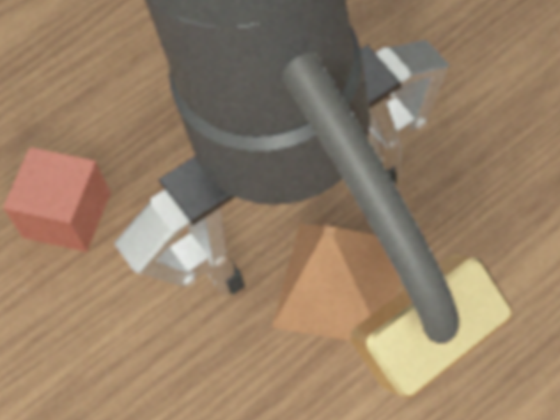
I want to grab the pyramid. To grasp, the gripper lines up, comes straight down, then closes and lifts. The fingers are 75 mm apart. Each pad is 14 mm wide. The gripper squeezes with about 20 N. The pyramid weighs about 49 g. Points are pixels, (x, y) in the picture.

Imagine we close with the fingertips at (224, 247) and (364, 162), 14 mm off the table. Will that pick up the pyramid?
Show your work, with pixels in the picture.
Way in: clear.
Between the pads: nothing. They close 5 mm to the side of it.
Answer: No
